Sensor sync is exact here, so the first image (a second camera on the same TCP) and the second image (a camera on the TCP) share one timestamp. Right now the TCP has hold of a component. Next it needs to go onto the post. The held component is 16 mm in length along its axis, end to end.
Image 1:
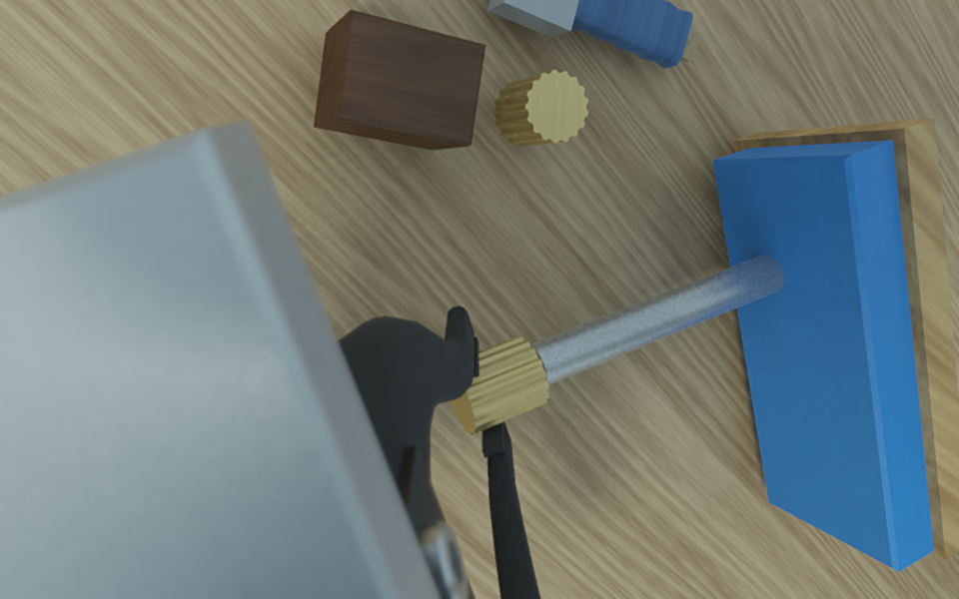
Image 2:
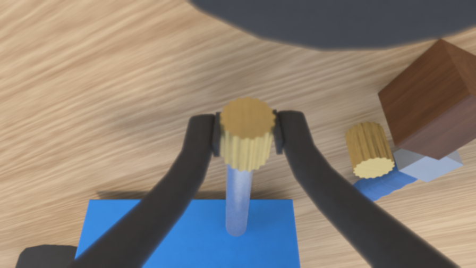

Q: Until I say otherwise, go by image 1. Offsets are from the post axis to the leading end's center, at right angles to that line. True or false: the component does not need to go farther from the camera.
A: False
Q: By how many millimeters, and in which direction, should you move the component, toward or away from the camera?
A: 3.7 mm away from the camera
